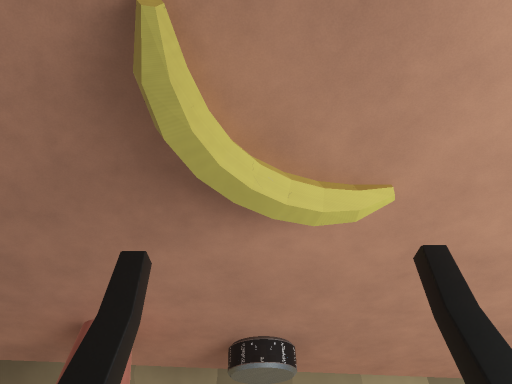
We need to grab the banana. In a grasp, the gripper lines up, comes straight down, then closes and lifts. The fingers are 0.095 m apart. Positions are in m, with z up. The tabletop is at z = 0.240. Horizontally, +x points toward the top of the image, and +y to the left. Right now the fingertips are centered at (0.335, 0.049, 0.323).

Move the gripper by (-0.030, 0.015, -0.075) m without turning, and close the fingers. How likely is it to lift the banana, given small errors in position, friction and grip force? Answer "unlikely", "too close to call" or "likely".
likely

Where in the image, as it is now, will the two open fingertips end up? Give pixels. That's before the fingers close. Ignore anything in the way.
(158, 168) and (328, 165)
